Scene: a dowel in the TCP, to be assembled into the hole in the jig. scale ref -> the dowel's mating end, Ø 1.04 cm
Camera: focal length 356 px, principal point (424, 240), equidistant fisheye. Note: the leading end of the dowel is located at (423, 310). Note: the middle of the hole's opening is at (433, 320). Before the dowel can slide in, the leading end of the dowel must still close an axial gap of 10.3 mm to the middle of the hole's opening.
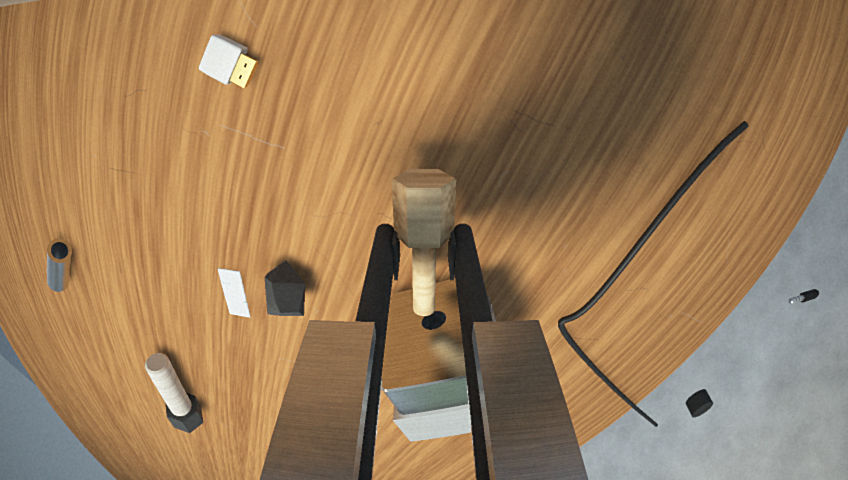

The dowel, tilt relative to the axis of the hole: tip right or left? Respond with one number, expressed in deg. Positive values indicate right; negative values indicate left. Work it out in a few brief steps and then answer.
Tip at (423, 310)
50 mm back along its center line: (423, 218)
If it were straight, that would be at (386, 225)
The difference has a component of 37.0 px right
At about 2.43 px/mm, that's 37.0 / 2.43 = 15.2 mm
Its back end leans asin(15.2 / 50) = 18° that way, so its tip points left
Answer: -18
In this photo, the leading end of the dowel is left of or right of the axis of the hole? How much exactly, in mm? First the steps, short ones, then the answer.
Tip at (423, 310), hole at (433, 320)
Gap along the axis ≈ 10.3 mm
Pushed straight in, it lands at (430, 324)
Its miss has a component of 4.9 px left
Scale that way ≈ 1.97 px/mm
Offset = 4.9 / 1.97 = 2.5 mm
Answer: 2.5 mm left
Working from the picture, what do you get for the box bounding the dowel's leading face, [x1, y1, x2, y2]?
[415, 304, 432, 315]
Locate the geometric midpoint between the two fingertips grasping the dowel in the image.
(423, 239)
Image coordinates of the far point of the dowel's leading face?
(421, 305)
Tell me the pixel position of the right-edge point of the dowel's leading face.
(432, 308)
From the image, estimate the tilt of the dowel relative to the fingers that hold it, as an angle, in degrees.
90
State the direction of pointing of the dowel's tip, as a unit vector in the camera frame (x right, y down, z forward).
[0.00, 0.86, 0.51]
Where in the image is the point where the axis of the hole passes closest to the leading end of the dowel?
(427, 305)
